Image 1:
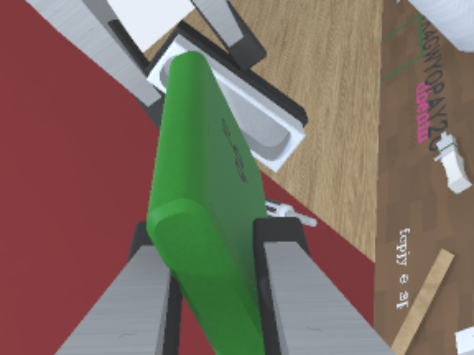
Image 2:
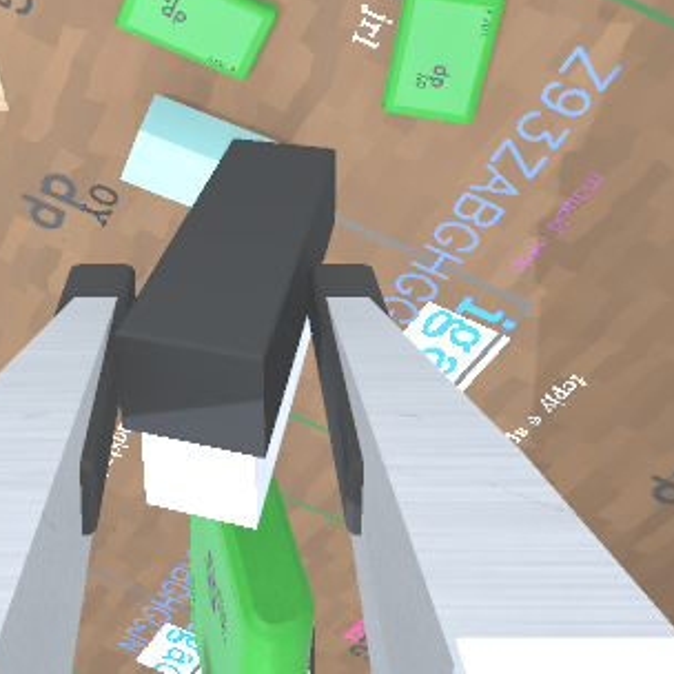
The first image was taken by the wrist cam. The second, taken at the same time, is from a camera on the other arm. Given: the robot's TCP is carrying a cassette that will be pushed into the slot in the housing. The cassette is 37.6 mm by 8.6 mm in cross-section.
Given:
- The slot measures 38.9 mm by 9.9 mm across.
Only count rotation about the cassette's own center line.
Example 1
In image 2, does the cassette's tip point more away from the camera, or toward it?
Toward

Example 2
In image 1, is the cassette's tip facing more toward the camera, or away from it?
Away

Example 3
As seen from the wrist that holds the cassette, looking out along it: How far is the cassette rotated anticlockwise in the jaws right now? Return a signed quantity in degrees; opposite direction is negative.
23
